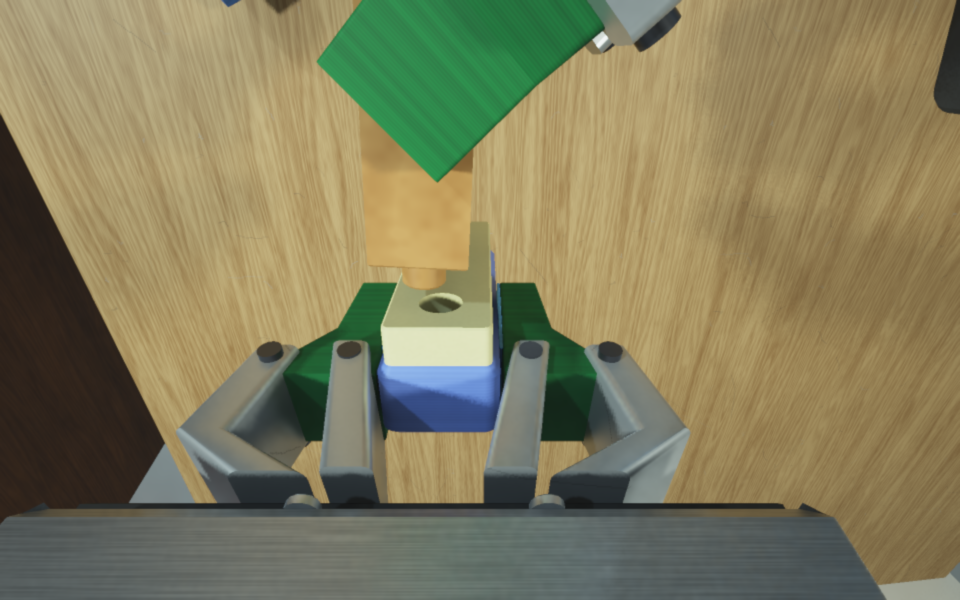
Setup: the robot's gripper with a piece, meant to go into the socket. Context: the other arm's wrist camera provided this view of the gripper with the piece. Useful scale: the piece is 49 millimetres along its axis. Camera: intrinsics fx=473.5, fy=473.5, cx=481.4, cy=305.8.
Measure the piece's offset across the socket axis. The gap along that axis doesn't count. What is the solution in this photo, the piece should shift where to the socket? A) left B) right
B

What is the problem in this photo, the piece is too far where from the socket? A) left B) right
A

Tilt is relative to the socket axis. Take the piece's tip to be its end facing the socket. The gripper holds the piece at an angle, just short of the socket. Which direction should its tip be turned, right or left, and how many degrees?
Right, 3 degrees

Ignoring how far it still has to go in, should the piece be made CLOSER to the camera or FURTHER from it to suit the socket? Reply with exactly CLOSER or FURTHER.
CLOSER

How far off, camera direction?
1.3 mm too far from the camera.
